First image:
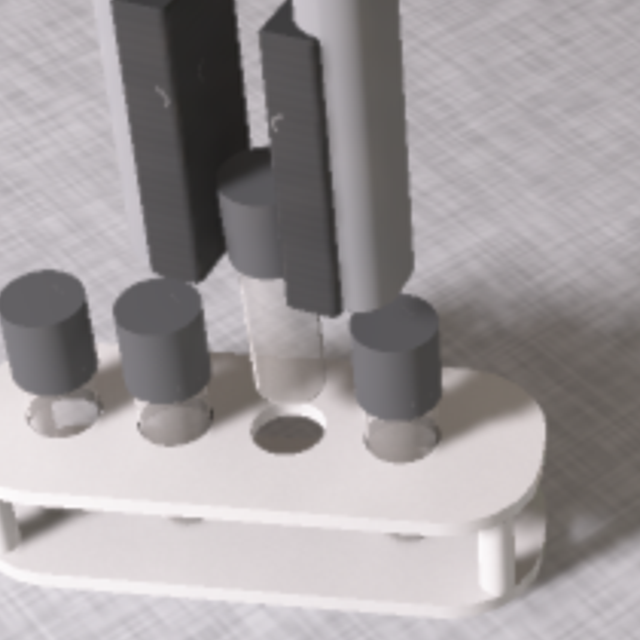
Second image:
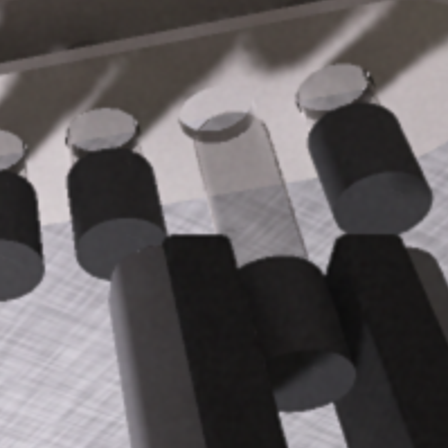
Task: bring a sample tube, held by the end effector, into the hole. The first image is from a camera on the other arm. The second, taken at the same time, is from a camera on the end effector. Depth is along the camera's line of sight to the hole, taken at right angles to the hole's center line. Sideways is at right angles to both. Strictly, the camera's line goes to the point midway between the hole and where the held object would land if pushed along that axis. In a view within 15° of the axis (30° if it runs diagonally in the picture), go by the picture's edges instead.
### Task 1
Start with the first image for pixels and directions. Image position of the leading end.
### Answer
[292, 383]

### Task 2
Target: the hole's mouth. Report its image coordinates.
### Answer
[288, 428]

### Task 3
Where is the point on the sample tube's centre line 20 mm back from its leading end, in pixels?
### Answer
[277, 277]

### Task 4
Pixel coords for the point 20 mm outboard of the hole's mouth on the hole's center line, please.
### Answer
[275, 320]

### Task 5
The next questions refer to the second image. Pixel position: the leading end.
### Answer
[229, 135]

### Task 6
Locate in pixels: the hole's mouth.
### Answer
[217, 115]

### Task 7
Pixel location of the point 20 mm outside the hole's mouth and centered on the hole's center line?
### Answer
[248, 221]

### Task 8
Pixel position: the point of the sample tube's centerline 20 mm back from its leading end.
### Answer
[263, 253]

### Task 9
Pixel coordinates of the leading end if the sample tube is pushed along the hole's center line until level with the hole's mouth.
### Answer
[220, 102]

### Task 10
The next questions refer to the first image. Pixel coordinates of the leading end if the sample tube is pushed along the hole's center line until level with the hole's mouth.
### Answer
[296, 417]

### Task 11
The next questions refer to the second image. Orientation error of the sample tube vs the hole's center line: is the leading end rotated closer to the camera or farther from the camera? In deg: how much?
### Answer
2.5 degrees closer

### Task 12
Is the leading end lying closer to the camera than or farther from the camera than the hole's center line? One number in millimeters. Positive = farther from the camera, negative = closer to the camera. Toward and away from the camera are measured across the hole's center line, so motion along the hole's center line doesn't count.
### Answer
-2.2

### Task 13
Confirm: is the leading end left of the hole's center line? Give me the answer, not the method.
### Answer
no

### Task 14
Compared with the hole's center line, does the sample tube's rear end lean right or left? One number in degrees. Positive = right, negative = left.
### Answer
-0.7

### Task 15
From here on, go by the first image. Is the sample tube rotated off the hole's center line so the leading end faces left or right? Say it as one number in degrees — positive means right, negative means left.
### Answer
+1.1

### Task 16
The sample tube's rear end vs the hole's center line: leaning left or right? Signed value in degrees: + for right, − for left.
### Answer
-1.1
